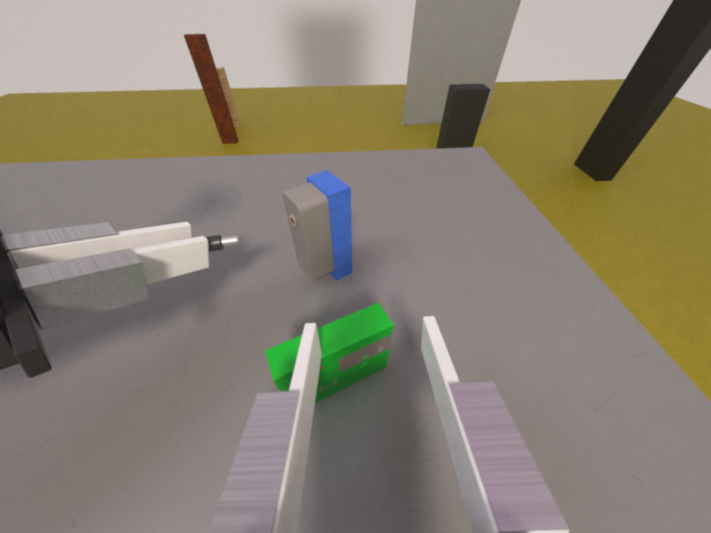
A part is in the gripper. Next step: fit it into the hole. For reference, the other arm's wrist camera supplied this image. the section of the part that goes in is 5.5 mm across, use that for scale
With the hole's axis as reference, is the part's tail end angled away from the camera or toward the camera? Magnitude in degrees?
Can't tell exactly from this view: somewhere between 5° toward and 28° away. I'd look again from closer, or from another side.
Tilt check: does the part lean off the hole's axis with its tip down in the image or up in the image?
Down
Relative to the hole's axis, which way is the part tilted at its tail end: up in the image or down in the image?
Up
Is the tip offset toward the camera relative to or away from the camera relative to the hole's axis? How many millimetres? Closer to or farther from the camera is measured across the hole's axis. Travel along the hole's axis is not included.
Can't tell exactly from this view: probably between 4.0 mm toward and 8.0 mm away. I'd look again from closer, or from another side.
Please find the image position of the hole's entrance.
(292, 220)
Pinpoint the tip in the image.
(238, 239)
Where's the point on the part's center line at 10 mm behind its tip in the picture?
(223, 242)
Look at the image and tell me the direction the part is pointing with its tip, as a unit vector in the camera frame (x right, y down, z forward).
[0.95, -0.18, 0.24]
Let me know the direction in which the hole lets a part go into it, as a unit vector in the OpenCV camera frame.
[0.81, -0.43, 0.40]
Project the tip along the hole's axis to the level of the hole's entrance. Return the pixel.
(291, 218)
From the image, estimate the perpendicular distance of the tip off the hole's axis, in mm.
2.4 mm
